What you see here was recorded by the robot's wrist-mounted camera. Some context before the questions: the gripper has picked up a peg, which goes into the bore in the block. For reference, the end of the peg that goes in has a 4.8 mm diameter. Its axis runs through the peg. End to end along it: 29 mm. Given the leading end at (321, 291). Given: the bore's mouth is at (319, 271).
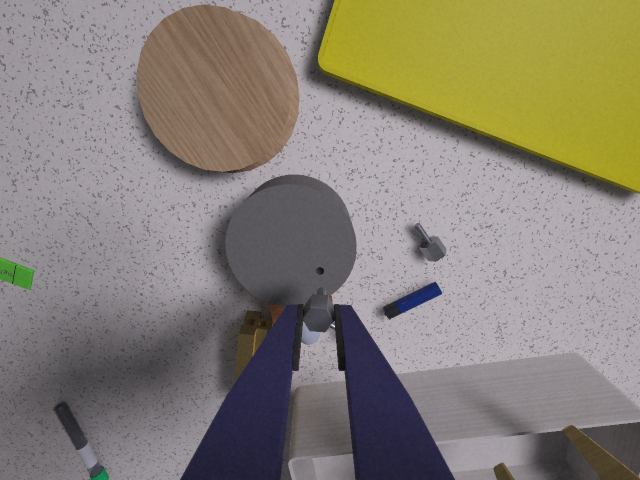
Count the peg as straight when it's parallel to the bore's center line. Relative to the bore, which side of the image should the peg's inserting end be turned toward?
Left
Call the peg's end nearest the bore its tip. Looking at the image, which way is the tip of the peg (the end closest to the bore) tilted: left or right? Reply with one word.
right
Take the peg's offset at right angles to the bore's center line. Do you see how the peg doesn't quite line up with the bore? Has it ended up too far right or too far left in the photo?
It's ended up too far right.
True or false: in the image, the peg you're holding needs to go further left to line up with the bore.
True
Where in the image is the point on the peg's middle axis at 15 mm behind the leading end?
(319, 305)
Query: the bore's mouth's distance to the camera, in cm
20.4 cm
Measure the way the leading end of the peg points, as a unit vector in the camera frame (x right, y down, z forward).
[0.06, -0.31, 0.95]
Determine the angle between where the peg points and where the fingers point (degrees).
4
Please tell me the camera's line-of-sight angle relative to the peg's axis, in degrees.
27
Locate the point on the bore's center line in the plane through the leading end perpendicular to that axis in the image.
(319, 292)
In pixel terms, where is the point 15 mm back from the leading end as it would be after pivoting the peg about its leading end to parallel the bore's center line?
(321, 306)
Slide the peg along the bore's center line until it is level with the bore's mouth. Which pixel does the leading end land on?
(321, 270)
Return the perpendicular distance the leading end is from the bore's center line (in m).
0.0012
